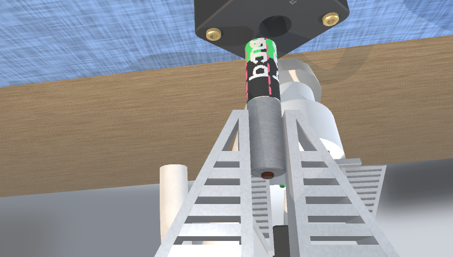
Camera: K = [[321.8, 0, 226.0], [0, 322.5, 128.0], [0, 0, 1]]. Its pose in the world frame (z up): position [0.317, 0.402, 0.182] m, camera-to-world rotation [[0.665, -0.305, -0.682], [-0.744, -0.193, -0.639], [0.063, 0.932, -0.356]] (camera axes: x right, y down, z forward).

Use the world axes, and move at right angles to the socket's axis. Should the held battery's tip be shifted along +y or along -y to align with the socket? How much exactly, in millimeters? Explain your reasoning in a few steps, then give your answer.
Move right ≈ 5.7 mm, along [0.80, -0.60, 0.00]
Move to the far side ≈ -2.6 mm, along [-0.60, -0.80, 0.00]
y: 5.7 × -0.6 + -2.6 × -0.8 = -1.3 mm
=> 1.3 mm -y

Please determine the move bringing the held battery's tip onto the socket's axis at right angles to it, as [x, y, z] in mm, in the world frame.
[6.1, -1.4, 0.0]

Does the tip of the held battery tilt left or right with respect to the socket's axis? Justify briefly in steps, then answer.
Tip at x=260, y=47
30 mm back along its center line: x=264, y=127
If it were straight, that would be at x=270, y=130
The difference has a component of 4.8 px left
At about 3.33 px/mm, that's 4.8 / 3.33 = 1.4 mm
Its back end leans asin(1.4 / 30) = 3° that way, so its tip points right
=> right

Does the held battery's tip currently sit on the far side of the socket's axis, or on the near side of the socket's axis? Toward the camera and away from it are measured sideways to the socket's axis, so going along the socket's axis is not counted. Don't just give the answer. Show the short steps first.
Tip at x=260, y=47, socket at x=275, y=26
Gap along the axis ≈ 5.2 mm
Pushed straight in, it lands at x=258, y=34
Its miss has a component of 4.7 px to the far side
Scale that way ≈ 1.84 px/mm
Offset = 4.7 / 1.84 = 2.6 mm
=> far side

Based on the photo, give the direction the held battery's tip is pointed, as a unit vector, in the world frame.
[-0.01, -0.09, -1.00]

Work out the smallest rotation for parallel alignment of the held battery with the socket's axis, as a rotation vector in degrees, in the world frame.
[5, -1, 0]

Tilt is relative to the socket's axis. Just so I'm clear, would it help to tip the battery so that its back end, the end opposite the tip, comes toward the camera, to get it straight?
No

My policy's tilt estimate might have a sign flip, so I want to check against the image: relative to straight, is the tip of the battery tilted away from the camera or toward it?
The tip is tilted away from the camera.
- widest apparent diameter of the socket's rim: 34 px
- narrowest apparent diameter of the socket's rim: 21 px
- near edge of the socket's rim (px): x=274, y=15
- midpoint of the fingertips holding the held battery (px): x=265, y=114
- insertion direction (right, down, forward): [-0.06, -0.93, 0.36]
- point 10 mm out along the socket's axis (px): x=278, y=52
